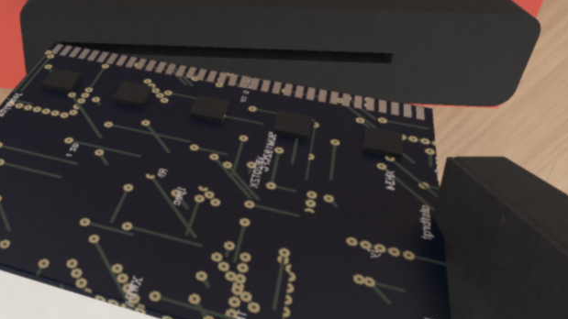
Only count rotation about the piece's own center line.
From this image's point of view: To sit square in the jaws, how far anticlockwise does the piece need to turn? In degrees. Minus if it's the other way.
-2

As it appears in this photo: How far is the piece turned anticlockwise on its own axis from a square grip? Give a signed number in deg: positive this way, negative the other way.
2

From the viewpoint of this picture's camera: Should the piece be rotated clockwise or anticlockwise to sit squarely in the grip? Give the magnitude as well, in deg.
Clockwise, 2°
